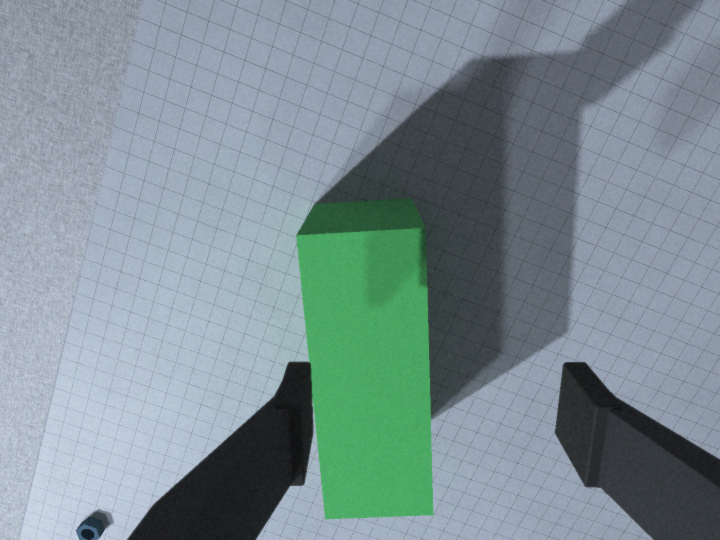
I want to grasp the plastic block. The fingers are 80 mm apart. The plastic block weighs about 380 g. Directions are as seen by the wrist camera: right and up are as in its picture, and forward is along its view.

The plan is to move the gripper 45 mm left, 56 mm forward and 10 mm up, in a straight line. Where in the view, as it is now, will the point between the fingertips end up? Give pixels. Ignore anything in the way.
[313, 344]

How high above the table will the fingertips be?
50 mm

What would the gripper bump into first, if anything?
The plastic block

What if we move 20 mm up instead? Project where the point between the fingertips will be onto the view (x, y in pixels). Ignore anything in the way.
[434, 335]

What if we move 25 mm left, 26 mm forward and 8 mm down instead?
[359, 403]

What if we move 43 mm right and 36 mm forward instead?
[529, 376]

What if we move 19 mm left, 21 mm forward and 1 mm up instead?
[375, 382]
